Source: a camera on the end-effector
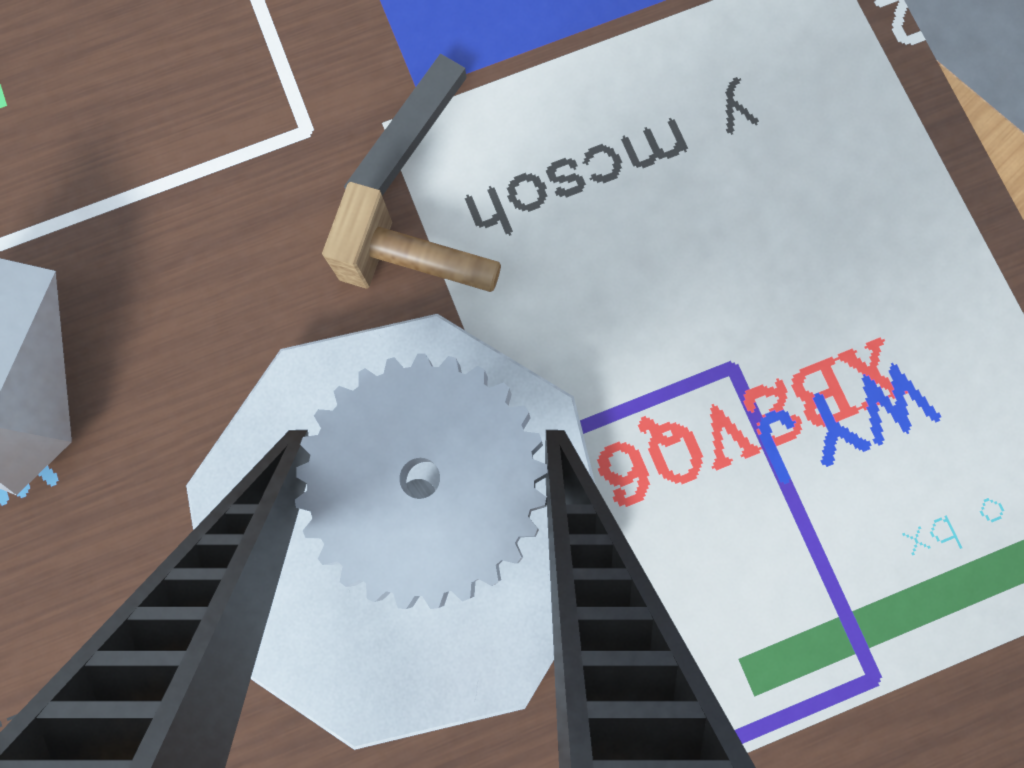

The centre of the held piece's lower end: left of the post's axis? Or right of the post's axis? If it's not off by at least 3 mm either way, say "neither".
neither

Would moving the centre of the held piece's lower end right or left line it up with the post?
Left

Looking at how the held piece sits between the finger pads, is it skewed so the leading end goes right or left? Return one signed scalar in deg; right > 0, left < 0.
+3.6

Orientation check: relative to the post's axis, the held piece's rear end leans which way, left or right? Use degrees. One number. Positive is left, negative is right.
+2.8

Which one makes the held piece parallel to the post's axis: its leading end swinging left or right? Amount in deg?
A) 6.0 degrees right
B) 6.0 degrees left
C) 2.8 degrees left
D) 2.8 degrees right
C

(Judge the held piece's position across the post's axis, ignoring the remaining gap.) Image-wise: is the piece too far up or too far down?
Too far up

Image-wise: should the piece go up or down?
Down

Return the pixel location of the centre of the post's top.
(418,497)

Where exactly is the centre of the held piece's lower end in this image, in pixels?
(426,481)

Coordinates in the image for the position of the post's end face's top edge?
(418,478)

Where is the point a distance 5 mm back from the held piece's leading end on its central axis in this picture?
(421,479)

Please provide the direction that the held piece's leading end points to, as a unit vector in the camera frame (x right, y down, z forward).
[0.06, 0.19, 0.98]

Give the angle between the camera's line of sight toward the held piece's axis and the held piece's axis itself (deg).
10.3 degrees

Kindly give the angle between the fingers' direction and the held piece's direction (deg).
40.3 degrees

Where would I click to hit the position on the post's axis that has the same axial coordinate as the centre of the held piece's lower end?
(413,494)

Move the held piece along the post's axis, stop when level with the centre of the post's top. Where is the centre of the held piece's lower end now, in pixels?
(430,484)
